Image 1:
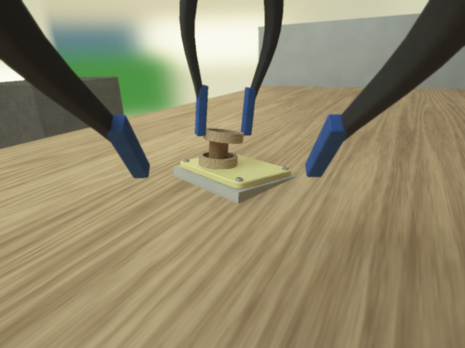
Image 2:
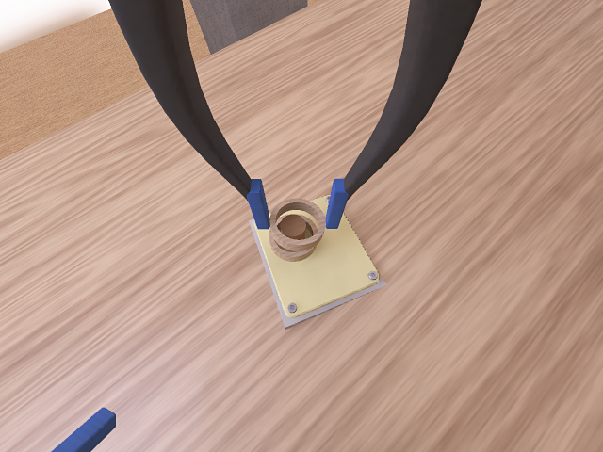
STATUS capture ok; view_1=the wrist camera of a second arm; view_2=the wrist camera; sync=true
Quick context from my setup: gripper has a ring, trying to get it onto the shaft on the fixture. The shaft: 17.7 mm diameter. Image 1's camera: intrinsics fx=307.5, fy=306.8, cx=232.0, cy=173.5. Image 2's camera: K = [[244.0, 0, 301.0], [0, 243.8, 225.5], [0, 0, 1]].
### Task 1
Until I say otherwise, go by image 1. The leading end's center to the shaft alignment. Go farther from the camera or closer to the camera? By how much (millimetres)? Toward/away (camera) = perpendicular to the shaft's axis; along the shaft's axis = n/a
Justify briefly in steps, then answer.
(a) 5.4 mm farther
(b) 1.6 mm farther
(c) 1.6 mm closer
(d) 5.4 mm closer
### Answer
Image 1: leading end at (223, 140), shaft at (218, 141)
Image 2: leading end at (297, 227), shaft at (293, 225)
Let g be the gap along the axis, d the offset away from image 1's camera, and s the offset to the right in image 1
s ≈ 3.6 mm
In image 1 it looks 1.3 mm out along the axis: 0.98 g + 0.18 d = 1.3
In image 2 it looks -1.6 mm out along the axis: 0.52 g + 0.78 d - 0.33 s = -1.6
Solving: g = 1.6 mm, d = -1.6 mm
=> b

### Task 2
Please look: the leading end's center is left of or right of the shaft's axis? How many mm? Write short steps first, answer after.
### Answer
Leading end at (223, 140), shaft at (218, 141)
Gap along the axis ≈ 1.6 mm
Pushed straight on, it lands at (222, 142)
Its miss has a component of 4.0 px right
Scale that way ≈ 1.11 px/mm
Offset = 4.0 / 1.11 = 3.6 mm
=> 3.6 mm right

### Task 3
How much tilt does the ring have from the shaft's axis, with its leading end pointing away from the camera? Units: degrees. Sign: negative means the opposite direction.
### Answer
-3
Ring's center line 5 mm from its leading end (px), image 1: (223, 134)
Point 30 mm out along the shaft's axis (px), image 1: (220, 108)
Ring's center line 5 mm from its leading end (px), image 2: (297, 223)
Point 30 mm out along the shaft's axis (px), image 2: (292, 197)
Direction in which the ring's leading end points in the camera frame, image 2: [-0.09, 0.54, 0.84]
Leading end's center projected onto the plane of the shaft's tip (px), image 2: (297, 228)

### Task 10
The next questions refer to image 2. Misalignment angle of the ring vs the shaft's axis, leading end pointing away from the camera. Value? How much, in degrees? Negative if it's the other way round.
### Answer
-1
